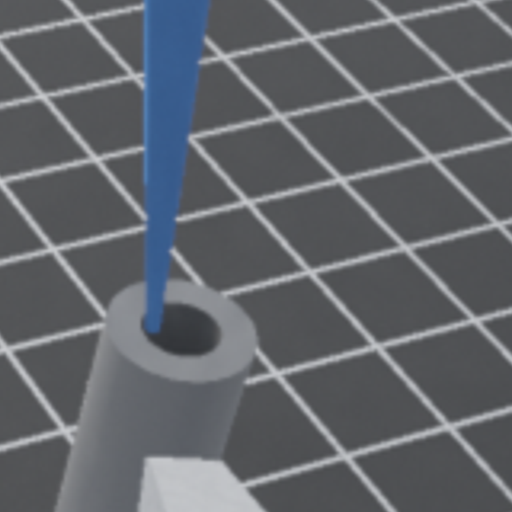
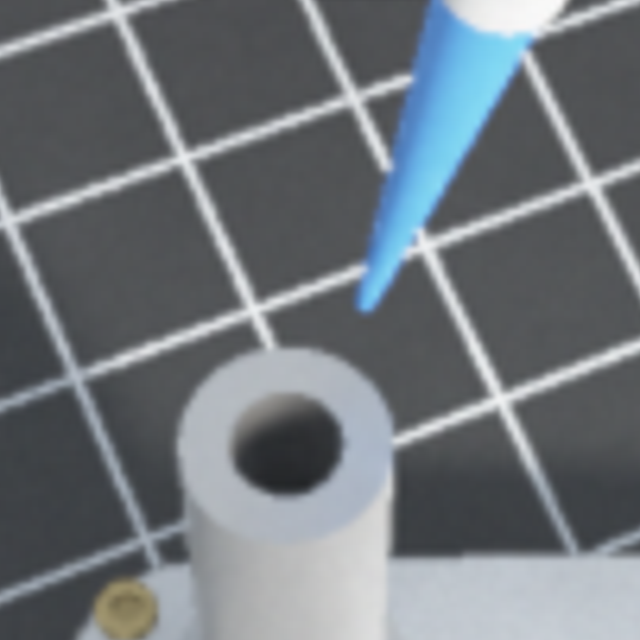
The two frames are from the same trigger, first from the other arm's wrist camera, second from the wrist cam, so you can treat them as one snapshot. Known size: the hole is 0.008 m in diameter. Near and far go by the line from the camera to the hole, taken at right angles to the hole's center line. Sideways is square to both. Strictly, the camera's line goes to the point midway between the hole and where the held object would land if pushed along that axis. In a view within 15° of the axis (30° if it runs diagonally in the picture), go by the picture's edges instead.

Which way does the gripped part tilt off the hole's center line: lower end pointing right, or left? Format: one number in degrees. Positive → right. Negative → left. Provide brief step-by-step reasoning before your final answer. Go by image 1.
Lower end at (152, 328)
30 mm back along its center line: (172, 59)
If it were straight, that would be at (225, 67)
The difference has a component of 53.9 px left
At about 12.07 px/mm, that's 53.9 / 12.07 = 4.5 mm
Its top leans asin(4.5 / 30) = 9° that way, so its lower end points right
Answer: 9
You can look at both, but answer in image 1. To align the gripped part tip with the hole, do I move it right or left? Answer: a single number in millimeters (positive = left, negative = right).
-2.6
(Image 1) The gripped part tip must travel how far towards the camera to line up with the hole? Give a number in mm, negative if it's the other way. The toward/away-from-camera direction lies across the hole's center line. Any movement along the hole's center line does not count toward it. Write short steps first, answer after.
Image 1: lower end at (152, 328), hole at (181, 329)
Image 2: lower end at (365, 300), hole at (286, 444)
Let g be the gap along the axis, d the offset away from image 1's camera, and s the offset to the right in image 1
s ≈ -2.6 mm
In image 1 it looks -0.6 mm out along the axis: 0.76 g + 0.65 d + 0.01 s = -0.6
In image 2 it looks 9.8 mm out along the axis: 0.38 g - 0.87 d + 0.32 s = 9.8
Solving: g = 7.1 mm, d = -9.1 mm
Answer: -9.1
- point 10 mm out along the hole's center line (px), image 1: (203, 252)
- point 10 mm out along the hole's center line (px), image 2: (285, 387)
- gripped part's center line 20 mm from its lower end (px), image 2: (414, 181)
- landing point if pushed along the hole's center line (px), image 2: (364, 342)
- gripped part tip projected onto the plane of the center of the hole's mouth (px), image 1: (137, 381)
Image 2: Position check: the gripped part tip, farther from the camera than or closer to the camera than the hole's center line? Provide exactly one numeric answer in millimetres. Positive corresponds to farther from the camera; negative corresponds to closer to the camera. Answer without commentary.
7.8
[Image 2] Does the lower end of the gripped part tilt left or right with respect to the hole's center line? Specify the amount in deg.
8° left
